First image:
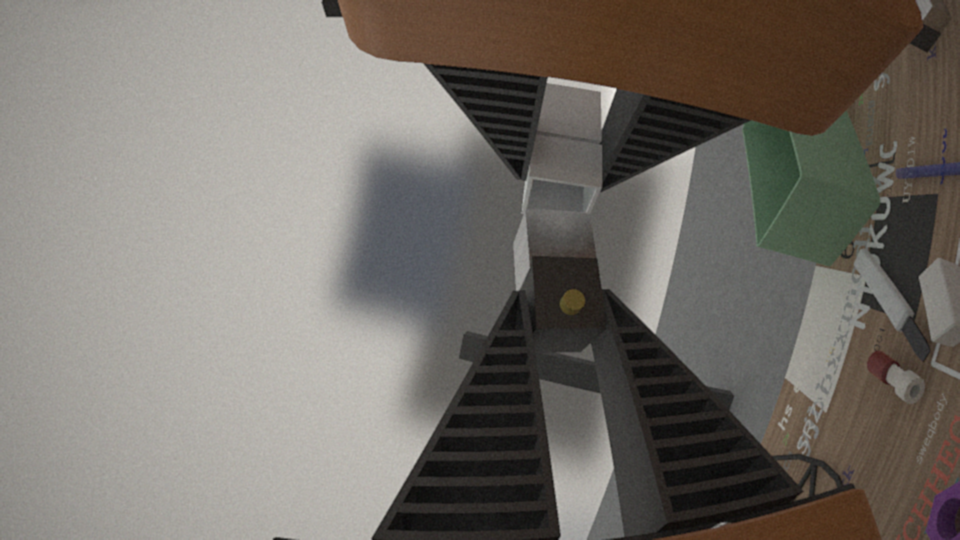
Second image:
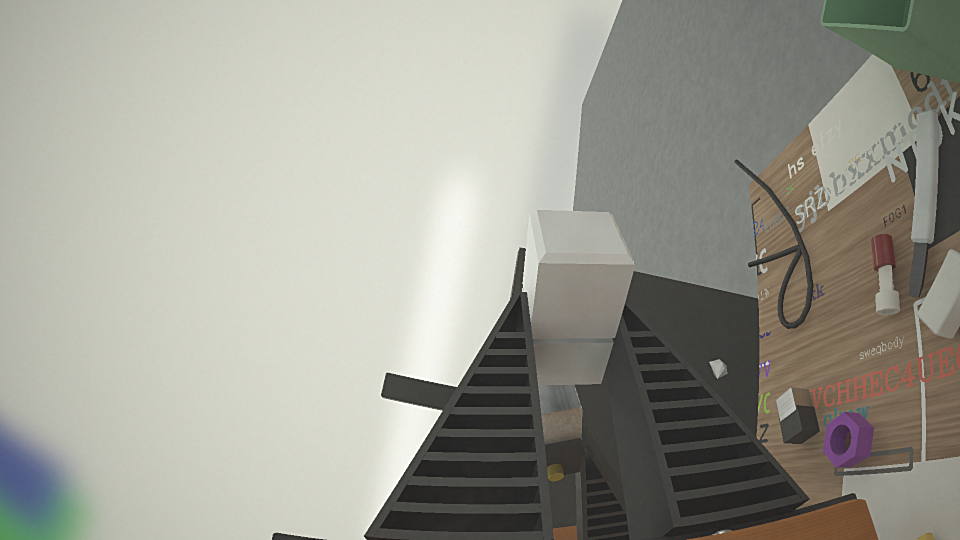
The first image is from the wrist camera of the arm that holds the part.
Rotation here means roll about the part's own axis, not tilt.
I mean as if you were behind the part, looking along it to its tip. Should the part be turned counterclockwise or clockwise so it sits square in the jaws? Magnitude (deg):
Counterclockwise, 5°

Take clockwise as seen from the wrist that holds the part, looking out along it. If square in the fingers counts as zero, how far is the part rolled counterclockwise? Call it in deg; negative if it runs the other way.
-5
